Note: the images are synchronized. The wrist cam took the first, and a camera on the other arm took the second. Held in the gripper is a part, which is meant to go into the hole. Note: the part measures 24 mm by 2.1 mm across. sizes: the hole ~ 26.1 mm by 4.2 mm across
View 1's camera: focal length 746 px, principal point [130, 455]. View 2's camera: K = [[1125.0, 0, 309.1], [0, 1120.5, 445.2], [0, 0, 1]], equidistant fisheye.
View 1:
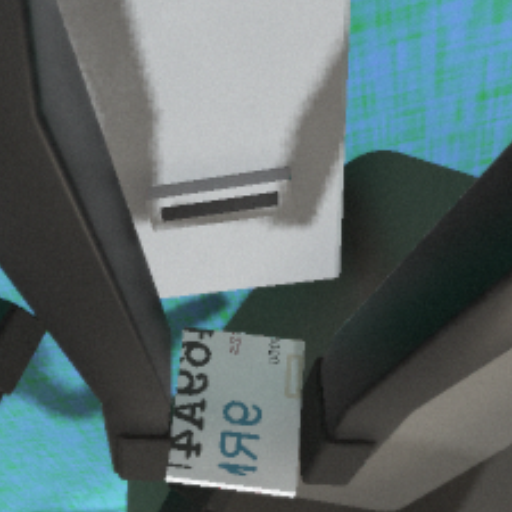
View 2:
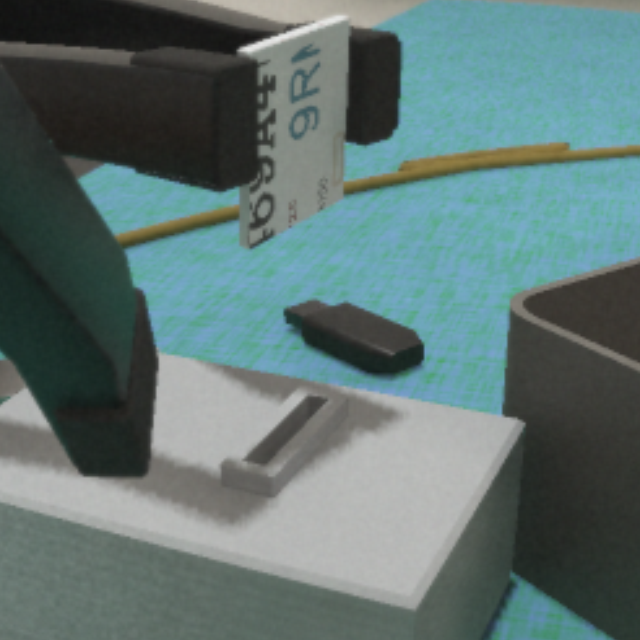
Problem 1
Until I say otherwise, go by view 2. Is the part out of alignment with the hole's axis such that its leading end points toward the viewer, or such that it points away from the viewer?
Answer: away
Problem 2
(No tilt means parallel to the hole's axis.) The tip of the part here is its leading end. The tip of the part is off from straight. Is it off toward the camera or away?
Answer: away
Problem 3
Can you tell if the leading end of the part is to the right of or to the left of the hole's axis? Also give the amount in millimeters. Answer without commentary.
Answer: right, 1.7 mm
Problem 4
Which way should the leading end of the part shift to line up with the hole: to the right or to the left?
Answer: left
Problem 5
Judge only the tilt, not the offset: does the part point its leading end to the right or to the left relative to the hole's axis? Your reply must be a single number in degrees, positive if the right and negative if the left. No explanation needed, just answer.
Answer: -1.6
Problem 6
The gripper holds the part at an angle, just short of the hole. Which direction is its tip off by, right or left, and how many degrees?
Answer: Left, 1.6 degrees
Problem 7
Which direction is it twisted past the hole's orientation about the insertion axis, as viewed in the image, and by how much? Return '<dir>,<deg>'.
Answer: clockwise,13.4
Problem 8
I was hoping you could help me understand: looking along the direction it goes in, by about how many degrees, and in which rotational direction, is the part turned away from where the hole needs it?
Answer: 13.4° clockwise
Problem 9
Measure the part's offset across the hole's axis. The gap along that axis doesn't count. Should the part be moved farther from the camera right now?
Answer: No
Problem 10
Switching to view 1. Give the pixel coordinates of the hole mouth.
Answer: [219, 206]
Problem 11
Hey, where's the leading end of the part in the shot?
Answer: [243, 335]
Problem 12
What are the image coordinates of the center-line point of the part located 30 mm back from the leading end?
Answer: [230, 477]
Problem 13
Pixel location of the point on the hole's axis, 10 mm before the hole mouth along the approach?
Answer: [220, 241]
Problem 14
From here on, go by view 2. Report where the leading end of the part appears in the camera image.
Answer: [293, 222]
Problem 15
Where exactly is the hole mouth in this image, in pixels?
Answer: [287, 428]
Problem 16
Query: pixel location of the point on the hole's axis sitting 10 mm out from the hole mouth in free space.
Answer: [286, 375]
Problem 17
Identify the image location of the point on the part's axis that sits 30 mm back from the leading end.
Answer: [296, 44]
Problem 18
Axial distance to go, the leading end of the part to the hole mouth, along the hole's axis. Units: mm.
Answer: 35.6 mm
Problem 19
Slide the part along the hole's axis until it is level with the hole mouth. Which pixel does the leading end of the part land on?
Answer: [297, 418]
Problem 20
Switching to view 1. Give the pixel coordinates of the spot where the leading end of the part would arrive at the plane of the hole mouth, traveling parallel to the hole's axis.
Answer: [237, 203]
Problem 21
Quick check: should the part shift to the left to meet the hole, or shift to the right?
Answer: It should shift to the left.
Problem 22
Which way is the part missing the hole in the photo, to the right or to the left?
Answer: It's missing it to the right.
